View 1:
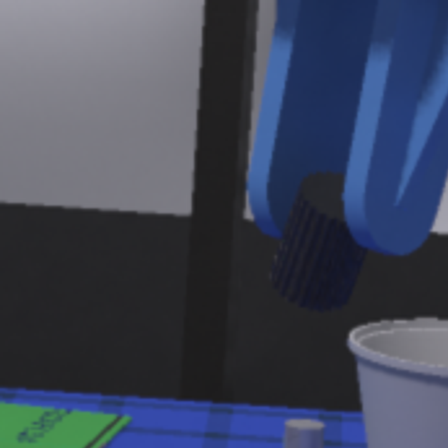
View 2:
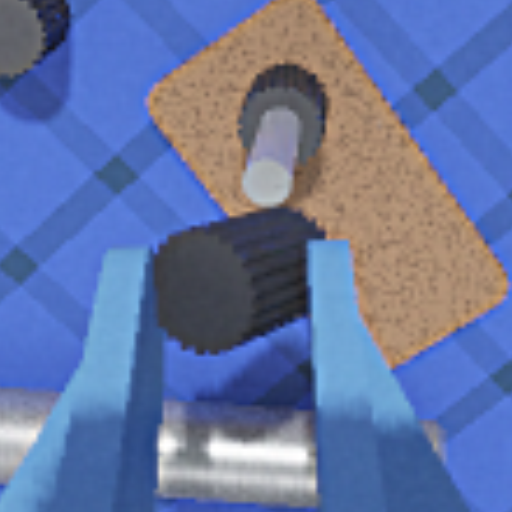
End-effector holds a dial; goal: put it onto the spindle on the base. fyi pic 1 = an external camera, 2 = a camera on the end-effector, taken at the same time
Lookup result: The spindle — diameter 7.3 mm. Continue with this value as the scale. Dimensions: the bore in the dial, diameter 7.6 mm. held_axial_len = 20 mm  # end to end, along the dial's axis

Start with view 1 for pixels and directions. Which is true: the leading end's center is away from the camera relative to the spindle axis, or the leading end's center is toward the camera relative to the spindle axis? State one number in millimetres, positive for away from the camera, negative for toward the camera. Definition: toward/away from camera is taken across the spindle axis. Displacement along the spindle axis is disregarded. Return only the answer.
5.4
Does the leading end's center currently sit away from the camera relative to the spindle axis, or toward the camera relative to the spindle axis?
Away
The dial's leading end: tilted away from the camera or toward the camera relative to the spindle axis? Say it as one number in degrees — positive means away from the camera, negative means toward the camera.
25
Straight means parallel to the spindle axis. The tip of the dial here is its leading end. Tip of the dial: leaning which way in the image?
Left
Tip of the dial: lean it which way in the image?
Right
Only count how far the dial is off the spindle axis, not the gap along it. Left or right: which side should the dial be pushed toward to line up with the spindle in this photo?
right
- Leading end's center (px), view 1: (309, 285)
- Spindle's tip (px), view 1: (304, 423)
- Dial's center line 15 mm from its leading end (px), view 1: (332, 220)
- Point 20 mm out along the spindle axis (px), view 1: (312, 315)
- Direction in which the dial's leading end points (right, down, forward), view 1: [-0.28, 0.79, 0.55]
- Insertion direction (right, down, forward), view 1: [-0.07, 0.99, 0.16]
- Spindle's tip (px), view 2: (266, 182)
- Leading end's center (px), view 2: (285, 262)
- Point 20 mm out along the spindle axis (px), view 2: (255, 227)
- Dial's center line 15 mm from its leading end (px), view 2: (223, 284)
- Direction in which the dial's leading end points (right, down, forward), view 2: [0.43, -0.19, 0.88]
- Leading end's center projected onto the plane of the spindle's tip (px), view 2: (295, 204)
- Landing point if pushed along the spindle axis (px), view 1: (300, 416)
